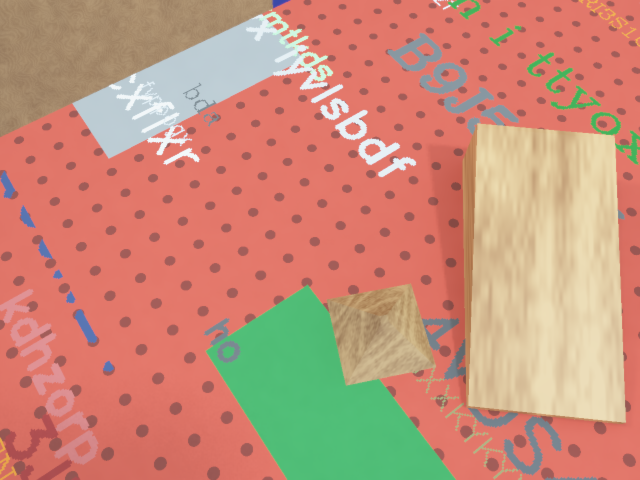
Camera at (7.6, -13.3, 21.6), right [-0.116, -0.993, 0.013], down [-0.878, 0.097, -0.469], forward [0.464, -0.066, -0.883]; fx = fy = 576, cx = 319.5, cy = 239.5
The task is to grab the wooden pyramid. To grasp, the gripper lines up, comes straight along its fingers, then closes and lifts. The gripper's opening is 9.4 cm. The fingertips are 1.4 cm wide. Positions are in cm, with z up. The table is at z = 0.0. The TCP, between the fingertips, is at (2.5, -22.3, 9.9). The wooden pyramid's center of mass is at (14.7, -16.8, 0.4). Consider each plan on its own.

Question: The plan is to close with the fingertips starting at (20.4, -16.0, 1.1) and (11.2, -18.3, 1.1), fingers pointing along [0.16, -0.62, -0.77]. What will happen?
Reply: It slips out of the fingers as they lift.

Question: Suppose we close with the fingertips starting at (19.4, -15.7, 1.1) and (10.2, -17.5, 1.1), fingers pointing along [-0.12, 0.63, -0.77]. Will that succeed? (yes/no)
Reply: no
